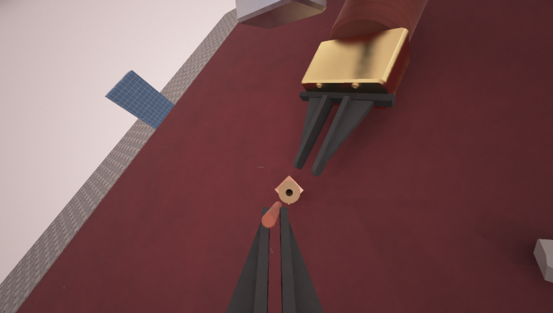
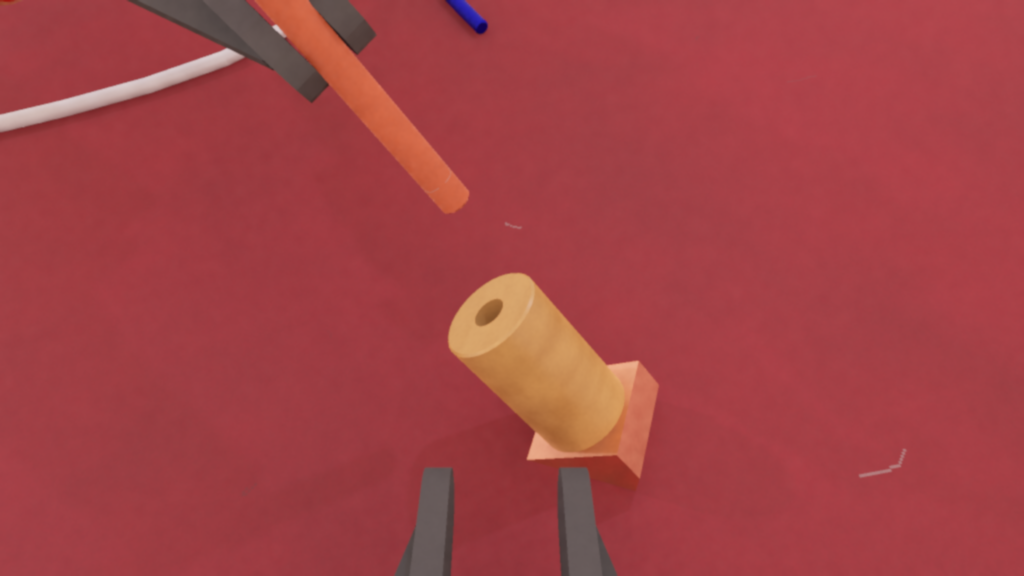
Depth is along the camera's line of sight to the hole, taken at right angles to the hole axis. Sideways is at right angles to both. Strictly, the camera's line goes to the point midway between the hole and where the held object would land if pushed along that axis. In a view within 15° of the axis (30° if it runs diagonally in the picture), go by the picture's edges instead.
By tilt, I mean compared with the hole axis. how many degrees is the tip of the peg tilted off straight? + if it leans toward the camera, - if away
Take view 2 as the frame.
-4°
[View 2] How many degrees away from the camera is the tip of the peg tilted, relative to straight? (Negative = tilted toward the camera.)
4°
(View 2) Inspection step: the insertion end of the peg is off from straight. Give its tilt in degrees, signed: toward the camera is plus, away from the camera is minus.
-4°
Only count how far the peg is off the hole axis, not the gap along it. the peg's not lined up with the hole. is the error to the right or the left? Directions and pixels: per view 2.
to the right
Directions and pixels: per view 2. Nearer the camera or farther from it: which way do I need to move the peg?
Nearer the camera.
